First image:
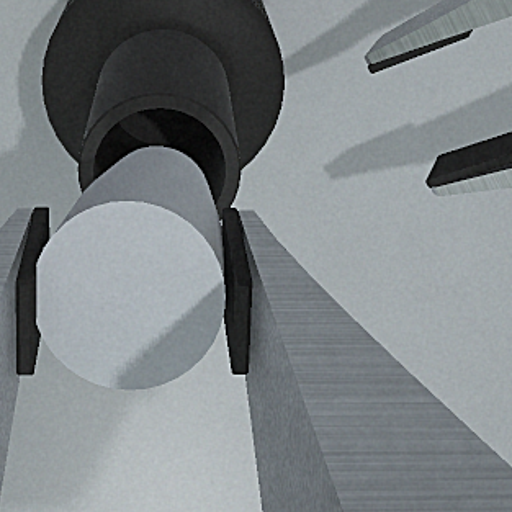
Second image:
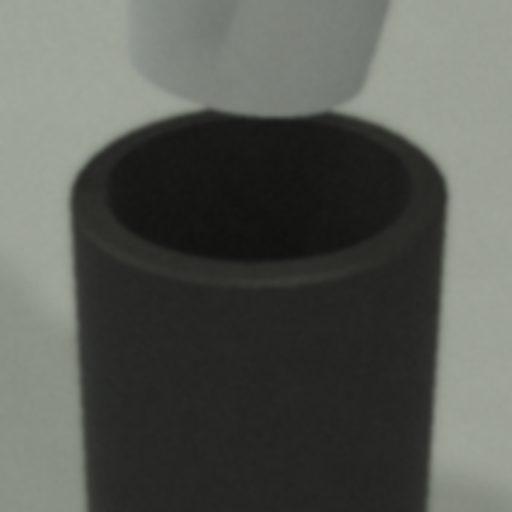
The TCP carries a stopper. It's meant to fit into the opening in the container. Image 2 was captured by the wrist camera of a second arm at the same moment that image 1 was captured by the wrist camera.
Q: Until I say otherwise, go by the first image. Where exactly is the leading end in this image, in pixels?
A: x=156, y=198
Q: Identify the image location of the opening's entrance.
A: x=159, y=171
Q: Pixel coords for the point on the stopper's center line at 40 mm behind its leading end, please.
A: x=132, y=283
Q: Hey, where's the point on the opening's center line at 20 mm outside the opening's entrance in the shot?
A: x=157, y=219
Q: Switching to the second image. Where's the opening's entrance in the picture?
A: x=257, y=185
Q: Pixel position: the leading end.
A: x=246, y=61
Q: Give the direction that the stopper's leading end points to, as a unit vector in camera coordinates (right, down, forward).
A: [-0.09, 0.78, 0.62]
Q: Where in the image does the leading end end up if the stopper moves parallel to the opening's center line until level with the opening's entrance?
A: x=246, y=181
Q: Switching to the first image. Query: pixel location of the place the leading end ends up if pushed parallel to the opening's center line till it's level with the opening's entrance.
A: x=157, y=177
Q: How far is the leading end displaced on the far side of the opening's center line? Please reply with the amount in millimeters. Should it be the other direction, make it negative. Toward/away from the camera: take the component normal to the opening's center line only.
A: 1.0
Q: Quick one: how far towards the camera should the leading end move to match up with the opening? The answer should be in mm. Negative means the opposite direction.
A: 1.0
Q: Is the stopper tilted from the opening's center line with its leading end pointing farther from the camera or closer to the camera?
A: farther
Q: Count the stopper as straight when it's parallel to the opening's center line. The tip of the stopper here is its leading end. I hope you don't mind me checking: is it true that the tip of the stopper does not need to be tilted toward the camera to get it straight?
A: No
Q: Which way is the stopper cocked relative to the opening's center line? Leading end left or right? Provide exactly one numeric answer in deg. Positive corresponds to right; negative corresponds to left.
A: 4
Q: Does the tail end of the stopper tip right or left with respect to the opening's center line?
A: left
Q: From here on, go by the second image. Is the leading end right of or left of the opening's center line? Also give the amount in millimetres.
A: left, 0.8 mm
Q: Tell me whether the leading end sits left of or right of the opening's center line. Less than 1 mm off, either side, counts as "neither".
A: neither
